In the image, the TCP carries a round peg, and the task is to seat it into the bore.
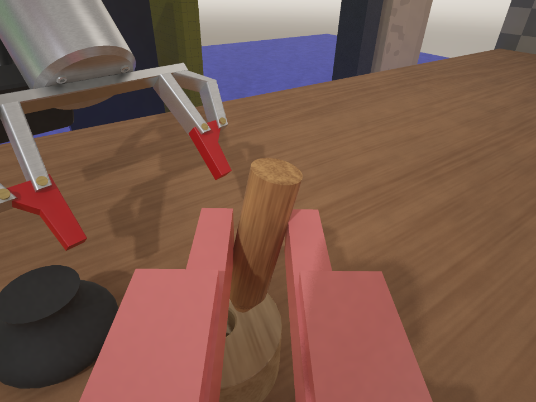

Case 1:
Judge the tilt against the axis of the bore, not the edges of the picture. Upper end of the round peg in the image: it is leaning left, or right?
right
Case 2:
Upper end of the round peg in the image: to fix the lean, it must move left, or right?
left
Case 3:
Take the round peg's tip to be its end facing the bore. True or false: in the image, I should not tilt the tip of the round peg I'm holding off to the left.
True
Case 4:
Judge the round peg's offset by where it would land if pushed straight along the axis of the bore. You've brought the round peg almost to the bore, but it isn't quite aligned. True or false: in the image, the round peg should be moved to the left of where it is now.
True
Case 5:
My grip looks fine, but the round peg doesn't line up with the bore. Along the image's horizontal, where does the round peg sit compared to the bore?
To the right of it.
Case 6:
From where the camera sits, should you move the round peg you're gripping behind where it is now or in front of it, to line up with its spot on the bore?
Behind
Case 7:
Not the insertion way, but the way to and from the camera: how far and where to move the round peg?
2 mm farther from the camera
